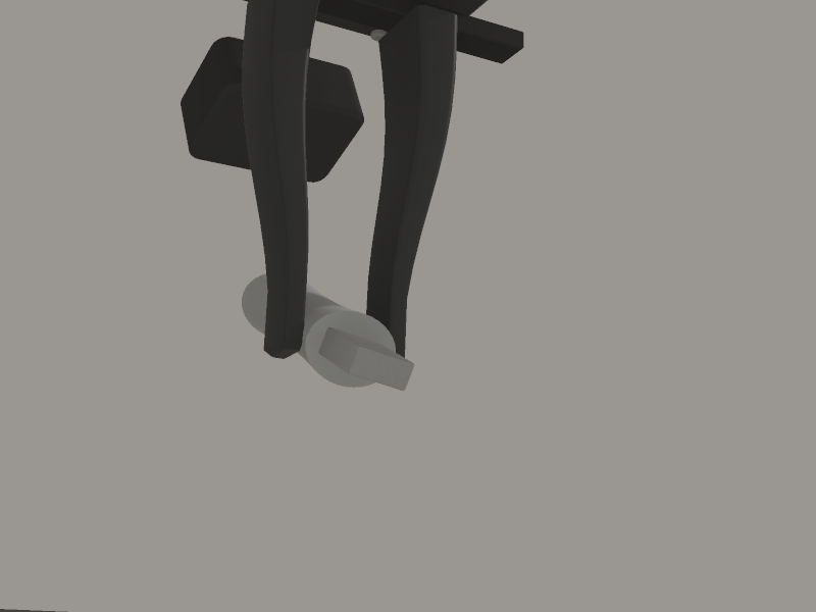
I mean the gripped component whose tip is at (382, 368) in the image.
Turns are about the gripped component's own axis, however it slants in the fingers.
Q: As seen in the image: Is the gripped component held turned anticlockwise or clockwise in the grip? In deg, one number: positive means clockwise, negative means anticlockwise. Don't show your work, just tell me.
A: 8
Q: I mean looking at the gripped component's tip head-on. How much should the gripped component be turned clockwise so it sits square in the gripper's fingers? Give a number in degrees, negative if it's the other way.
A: -8
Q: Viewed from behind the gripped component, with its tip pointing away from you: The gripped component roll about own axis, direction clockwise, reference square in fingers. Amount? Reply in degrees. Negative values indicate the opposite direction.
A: -8
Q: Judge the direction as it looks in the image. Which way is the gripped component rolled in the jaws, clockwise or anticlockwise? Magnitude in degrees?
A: 8 degrees clockwise
